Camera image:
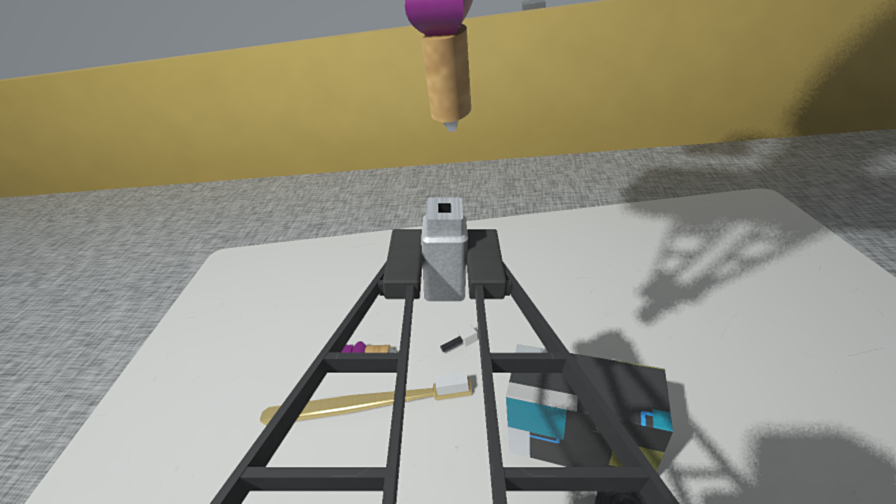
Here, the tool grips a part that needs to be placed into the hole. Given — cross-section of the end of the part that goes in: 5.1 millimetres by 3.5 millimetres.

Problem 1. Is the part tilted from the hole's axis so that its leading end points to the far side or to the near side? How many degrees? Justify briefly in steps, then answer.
If it were straight, the part would be seen about 70° from end-on
It's seen about 65° from end-on
Its rear end leans 70 - 65 = 5° to the near side, so its leading end points to the far side
Answer: 5 degrees to the far side
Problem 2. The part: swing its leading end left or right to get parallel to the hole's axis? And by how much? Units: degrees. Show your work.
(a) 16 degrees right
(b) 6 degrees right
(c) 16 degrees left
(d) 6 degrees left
Leading end at (453, 129)
20 mm back along its center line: (444, 41)
If it were straight, that would be at (454, 39)
The difference has a component of 9.2 px left
At about 4.64 px/mm, that's 9.2 / 4.64 = 2.0 mm
Its rear end leans asin(2.0 / 20) = 6° that way, so its leading end points right
Answer: d
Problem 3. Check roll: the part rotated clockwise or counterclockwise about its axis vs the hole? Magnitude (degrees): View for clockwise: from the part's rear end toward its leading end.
11 degrees clockwise
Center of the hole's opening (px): (444, 208)
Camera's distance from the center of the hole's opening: 11.3 cm
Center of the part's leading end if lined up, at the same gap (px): (444, 128)
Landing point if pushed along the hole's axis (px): (451, 208)
